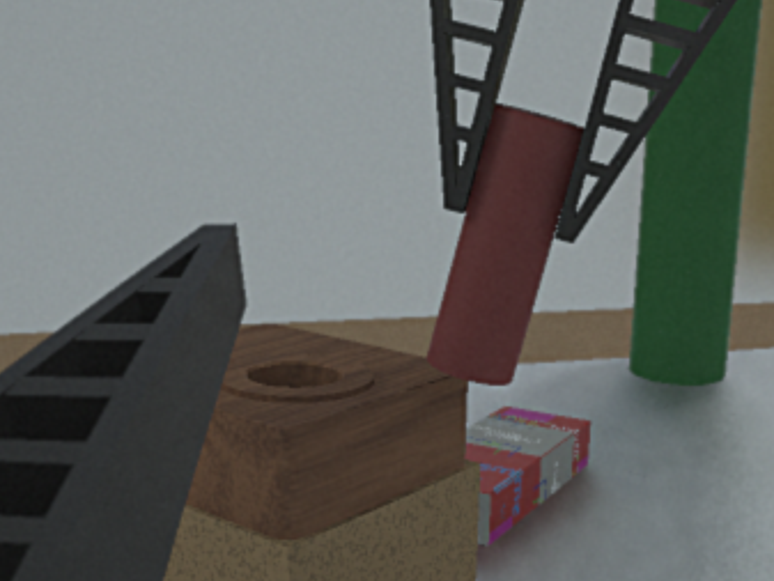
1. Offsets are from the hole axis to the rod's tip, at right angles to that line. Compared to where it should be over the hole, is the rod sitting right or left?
right
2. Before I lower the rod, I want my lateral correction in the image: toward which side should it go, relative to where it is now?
The left.
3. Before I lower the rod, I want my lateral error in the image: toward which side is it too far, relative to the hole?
The right.
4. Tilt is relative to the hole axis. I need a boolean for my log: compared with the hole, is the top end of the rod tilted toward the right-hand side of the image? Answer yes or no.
yes
